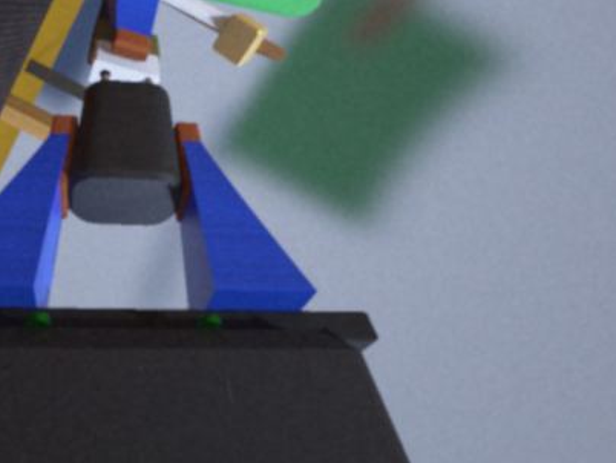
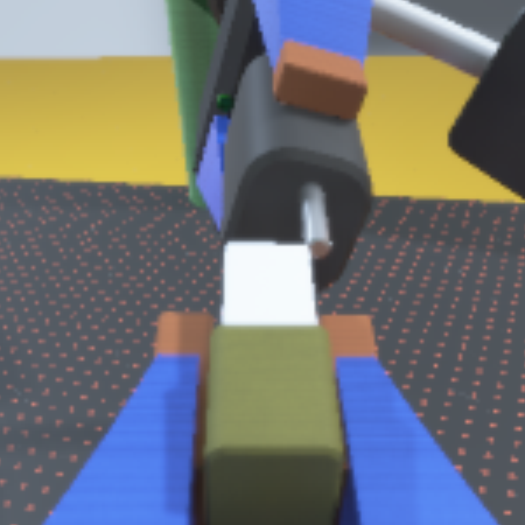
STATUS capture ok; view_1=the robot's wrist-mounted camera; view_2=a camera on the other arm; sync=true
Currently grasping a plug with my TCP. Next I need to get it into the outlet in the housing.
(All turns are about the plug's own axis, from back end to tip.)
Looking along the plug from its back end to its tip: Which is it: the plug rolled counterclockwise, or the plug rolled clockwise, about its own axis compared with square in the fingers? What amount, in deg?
0°

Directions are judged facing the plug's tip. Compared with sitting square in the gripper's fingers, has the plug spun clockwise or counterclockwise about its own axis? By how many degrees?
0°

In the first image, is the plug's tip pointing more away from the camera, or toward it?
Away
